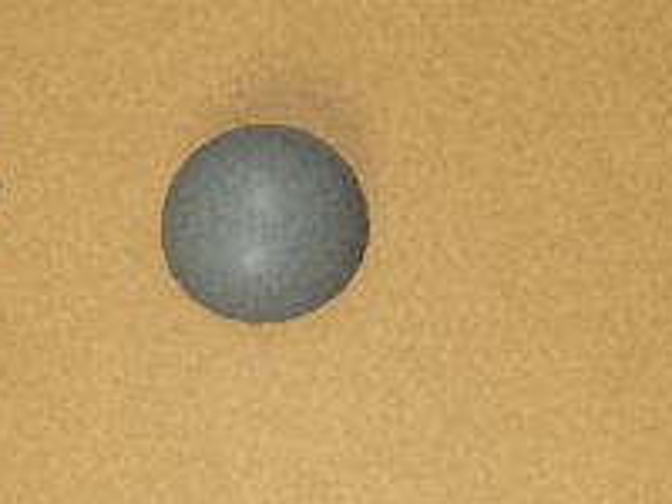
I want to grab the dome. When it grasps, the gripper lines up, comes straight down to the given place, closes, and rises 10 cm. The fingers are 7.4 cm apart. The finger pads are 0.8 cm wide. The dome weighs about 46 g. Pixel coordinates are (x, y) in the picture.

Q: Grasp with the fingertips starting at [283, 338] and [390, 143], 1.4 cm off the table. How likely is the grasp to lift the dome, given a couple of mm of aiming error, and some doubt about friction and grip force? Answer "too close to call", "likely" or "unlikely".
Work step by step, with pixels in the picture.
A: Way in: clear.
The fingers overlap it by 1.1 cm from their tips.
They meet a corner or a slope.
That's too steep for friction to hold.
Answer: unlikely
